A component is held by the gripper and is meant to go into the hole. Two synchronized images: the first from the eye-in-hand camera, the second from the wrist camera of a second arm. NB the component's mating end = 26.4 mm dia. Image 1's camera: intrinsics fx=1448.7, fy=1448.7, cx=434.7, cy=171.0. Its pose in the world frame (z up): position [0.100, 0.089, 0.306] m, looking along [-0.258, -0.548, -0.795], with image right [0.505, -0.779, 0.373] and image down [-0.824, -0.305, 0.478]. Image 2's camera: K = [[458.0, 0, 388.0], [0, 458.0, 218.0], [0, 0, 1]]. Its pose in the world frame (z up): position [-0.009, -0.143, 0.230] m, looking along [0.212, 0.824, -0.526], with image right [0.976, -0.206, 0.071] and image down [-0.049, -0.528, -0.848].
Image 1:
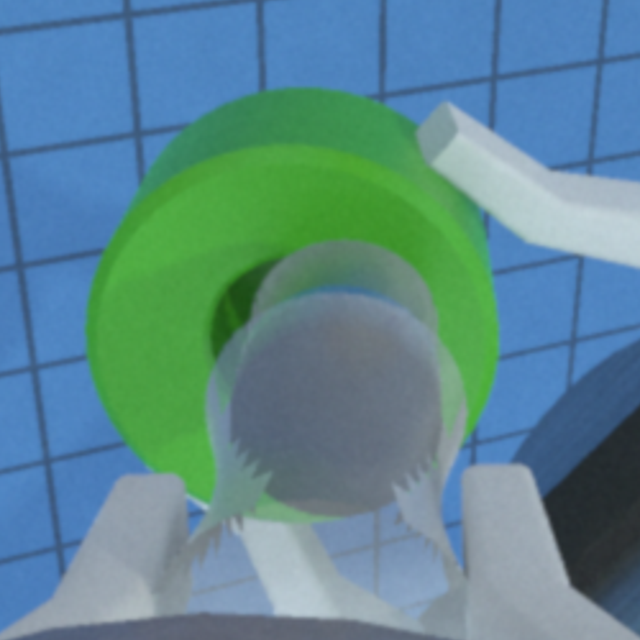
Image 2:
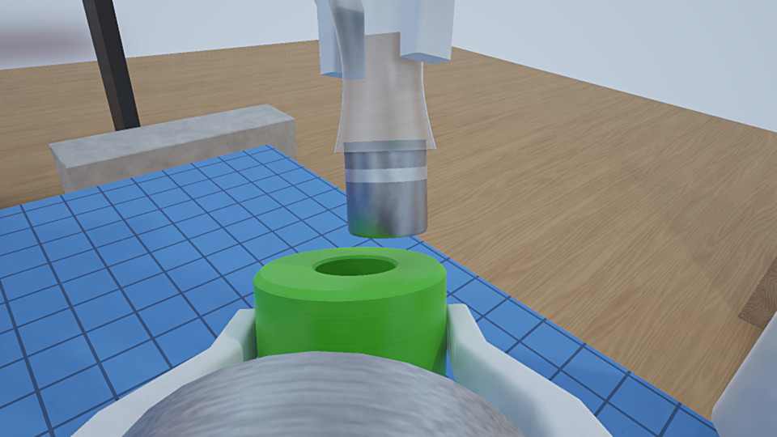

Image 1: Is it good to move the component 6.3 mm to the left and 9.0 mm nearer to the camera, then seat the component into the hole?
Not yet. That move goes the wrong way. Shift the component 6.3 mm to the left and 9.0 mm further from the camera. Then guide it straight in.
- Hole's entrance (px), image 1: (298, 341)
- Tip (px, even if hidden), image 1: (344, 322)
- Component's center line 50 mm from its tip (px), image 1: (326, 517)
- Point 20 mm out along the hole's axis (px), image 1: (288, 403)
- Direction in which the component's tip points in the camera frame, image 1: [-0.02, -0.33, 0.94]
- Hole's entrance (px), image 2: (355, 264)
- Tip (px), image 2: (387, 231)
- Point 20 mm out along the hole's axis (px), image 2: (353, 204)
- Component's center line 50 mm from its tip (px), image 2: (382, 73)
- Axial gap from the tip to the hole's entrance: 11.1 mm
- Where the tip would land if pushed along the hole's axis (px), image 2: (388, 264)
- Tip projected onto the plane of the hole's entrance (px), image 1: (347, 292)

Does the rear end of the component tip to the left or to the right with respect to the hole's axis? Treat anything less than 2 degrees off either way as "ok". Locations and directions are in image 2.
ok
